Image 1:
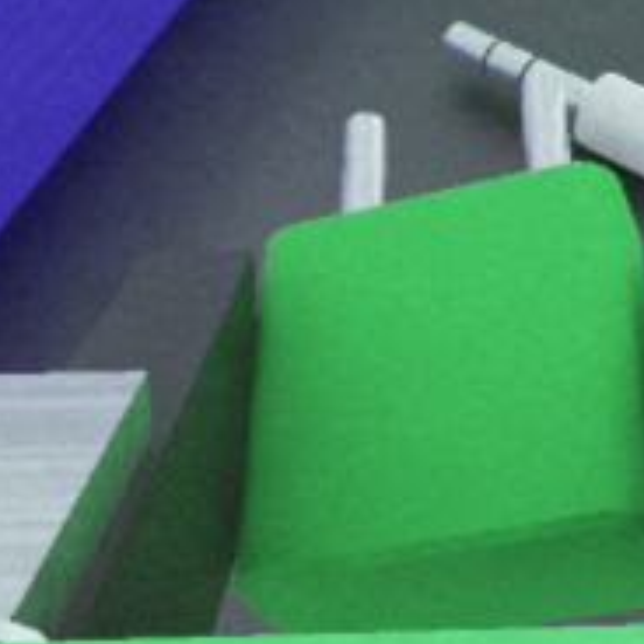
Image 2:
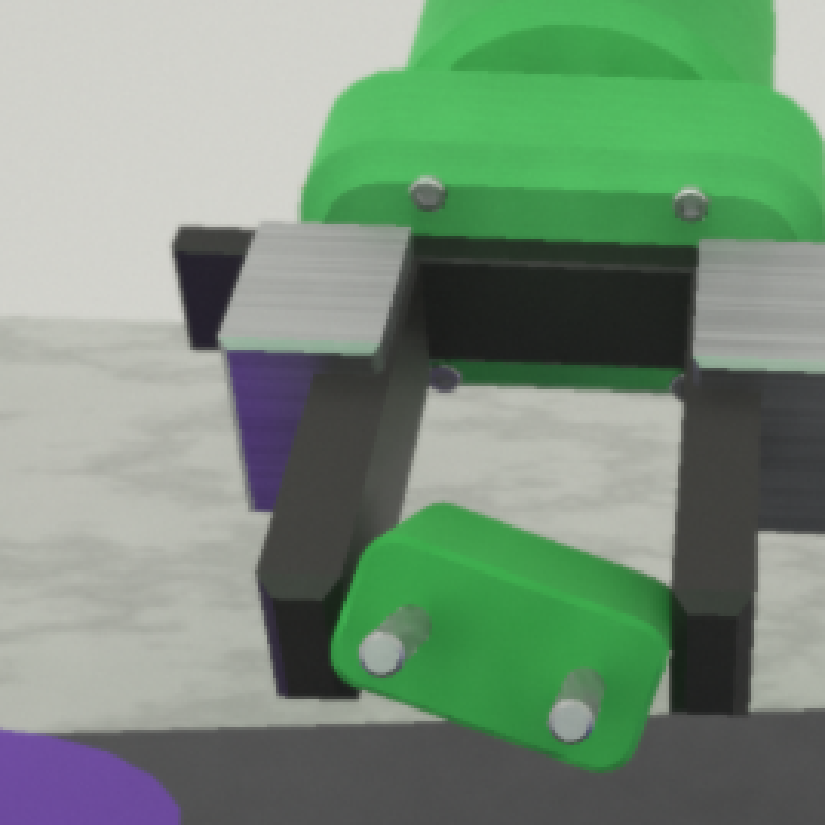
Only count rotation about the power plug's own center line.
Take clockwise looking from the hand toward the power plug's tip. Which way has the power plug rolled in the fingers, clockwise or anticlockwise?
Anticlockwise
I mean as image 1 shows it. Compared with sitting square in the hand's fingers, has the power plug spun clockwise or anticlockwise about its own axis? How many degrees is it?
Anticlockwise, 18°
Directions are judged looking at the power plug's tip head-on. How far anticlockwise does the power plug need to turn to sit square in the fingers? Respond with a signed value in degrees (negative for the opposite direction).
18
